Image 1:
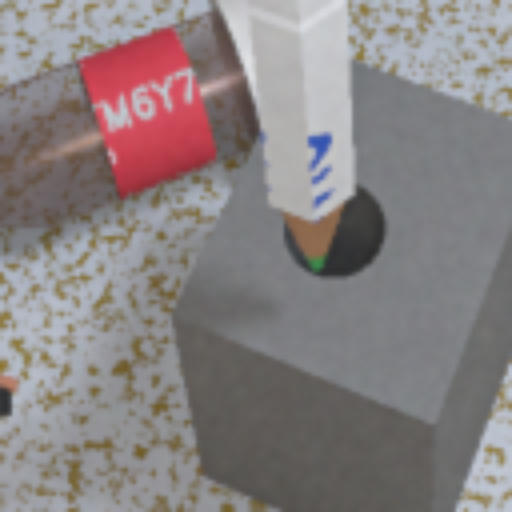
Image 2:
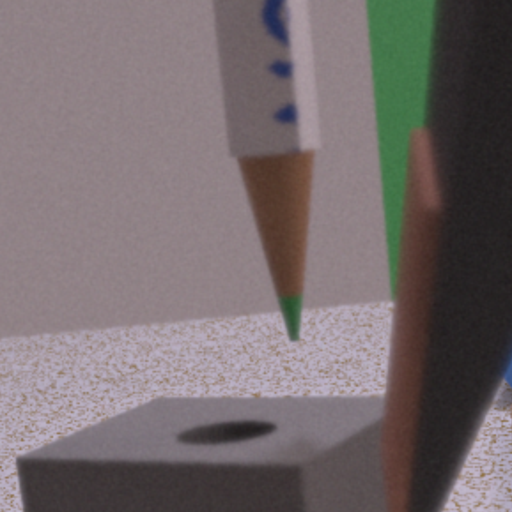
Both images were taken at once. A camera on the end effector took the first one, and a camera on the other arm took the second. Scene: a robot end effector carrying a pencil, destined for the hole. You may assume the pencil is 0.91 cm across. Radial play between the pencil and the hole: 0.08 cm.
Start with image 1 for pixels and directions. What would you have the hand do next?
Shift the pencil 2.1 mm to the right and 8.0 mm away from the viewer. Then push it straight in.
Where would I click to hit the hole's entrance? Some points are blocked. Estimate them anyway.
[334, 228]
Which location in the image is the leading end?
[316, 266]
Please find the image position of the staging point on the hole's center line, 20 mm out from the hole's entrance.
[329, 135]
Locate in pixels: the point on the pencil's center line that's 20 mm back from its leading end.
[309, 170]
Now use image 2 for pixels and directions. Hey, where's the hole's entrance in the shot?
[226, 432]
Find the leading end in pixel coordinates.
[294, 340]
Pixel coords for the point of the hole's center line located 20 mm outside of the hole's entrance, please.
[204, 241]
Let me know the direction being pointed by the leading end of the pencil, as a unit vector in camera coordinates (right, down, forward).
[0.11, 0.97, 0.23]
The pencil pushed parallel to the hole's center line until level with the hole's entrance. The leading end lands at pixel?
[303, 428]
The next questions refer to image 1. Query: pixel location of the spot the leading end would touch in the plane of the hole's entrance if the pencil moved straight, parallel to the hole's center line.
[319, 306]
